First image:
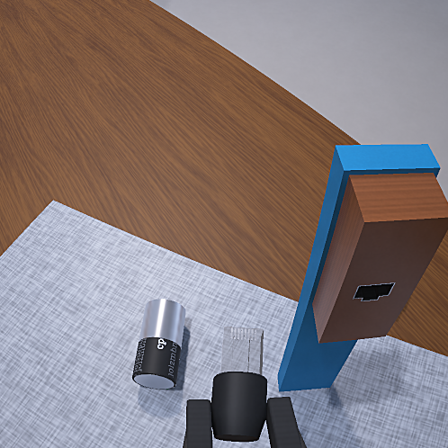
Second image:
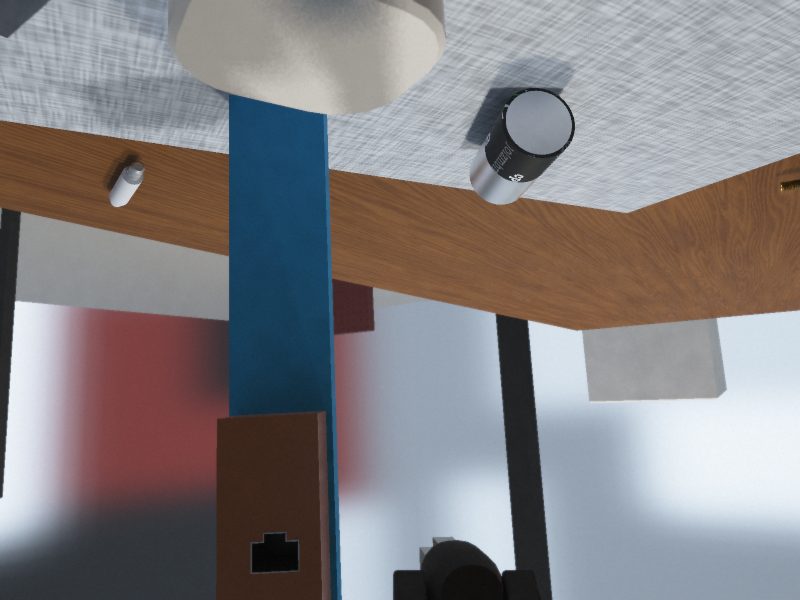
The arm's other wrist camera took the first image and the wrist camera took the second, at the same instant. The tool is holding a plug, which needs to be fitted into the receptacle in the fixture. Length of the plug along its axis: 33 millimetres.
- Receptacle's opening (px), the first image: (373, 290)
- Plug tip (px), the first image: (243, 331)
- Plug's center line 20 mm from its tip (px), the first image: (239, 395)
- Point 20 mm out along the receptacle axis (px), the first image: (387, 345)
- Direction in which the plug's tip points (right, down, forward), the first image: [0.10, -0.76, 0.64]
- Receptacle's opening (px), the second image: (275, 556)
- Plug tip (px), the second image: (442, 560)
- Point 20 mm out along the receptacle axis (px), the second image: (256, 582)
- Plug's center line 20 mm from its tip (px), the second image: (459, 581)
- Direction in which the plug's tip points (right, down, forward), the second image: [-0.10, 0.24, 0.97]
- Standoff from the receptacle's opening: 11 mm
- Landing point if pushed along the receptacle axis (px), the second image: (439, 547)
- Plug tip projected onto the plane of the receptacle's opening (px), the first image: (240, 299)

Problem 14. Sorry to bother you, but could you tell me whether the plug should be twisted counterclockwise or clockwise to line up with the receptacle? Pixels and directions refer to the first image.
Counterclockwise

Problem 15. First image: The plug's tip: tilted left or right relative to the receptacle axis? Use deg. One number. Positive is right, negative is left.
7

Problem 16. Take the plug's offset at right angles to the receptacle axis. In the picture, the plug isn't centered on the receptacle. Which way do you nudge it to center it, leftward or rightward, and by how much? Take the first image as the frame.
Rightward, 43 mm

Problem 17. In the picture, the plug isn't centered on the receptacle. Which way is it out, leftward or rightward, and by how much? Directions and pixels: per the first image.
Leftward, 43 mm

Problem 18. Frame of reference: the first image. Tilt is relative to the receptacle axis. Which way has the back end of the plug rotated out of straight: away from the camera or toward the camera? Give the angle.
Away from the camera, 3°

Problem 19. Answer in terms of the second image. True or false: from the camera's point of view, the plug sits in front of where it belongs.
True

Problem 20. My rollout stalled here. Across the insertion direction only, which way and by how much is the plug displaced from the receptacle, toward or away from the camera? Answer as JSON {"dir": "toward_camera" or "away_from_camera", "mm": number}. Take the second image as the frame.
{"dir": "toward_camera", "mm": 13}

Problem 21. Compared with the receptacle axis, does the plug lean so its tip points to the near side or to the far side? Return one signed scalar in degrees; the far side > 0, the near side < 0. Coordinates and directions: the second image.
6

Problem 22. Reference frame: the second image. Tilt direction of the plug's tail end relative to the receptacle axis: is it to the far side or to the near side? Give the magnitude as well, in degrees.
6° to the near side

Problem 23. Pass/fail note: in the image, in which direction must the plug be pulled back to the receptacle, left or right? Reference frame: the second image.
Left

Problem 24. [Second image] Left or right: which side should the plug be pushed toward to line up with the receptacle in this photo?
left
